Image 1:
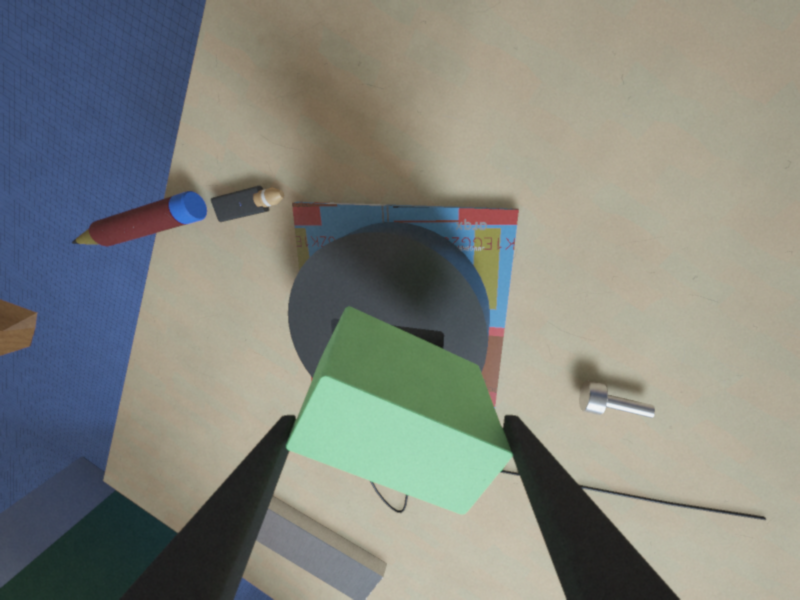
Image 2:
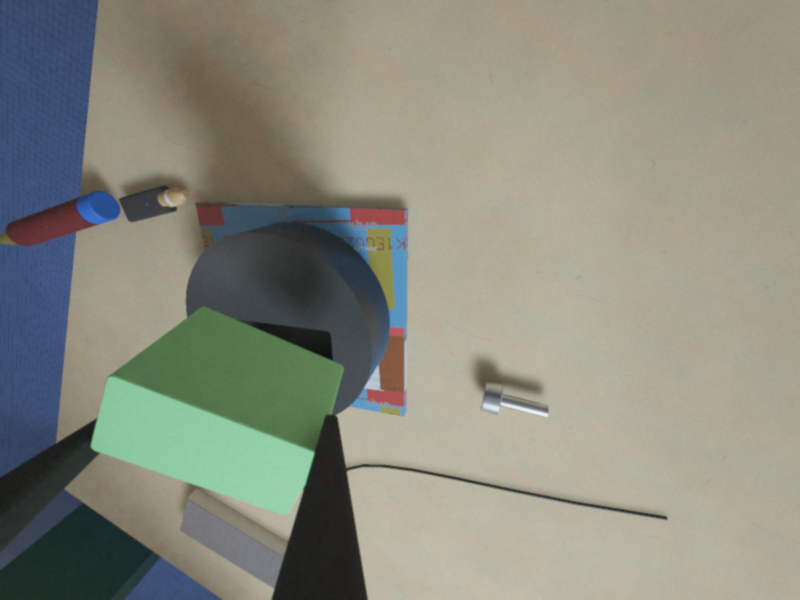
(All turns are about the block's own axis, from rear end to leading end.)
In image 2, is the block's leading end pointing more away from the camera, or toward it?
Away
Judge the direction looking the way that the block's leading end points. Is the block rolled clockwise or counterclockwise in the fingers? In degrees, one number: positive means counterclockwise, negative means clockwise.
-27
